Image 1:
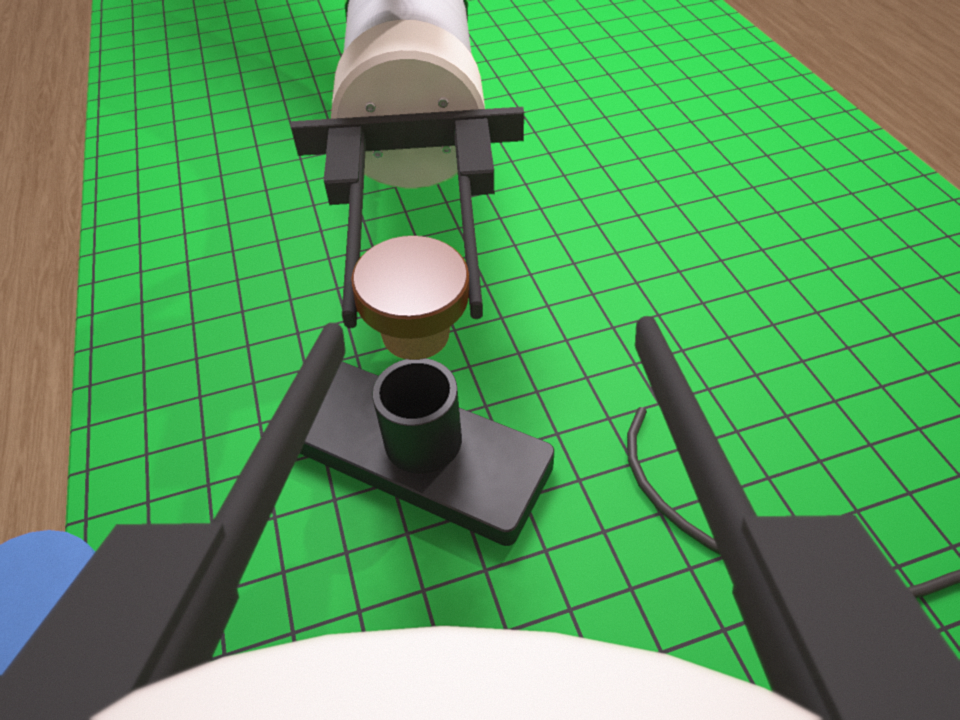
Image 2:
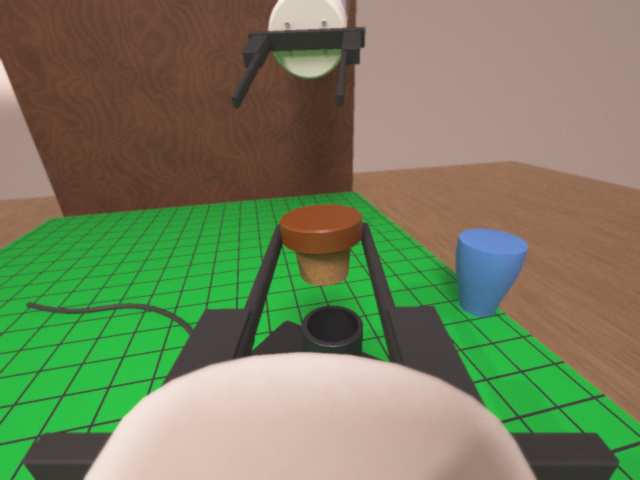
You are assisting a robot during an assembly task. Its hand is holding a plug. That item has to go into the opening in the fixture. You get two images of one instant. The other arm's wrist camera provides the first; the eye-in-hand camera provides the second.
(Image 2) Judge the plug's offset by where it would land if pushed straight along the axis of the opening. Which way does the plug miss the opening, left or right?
left
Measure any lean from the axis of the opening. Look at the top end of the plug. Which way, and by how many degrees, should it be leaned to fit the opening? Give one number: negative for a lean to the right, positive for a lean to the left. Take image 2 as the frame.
-2°
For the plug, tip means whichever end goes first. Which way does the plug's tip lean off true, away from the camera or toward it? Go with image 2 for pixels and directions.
Toward
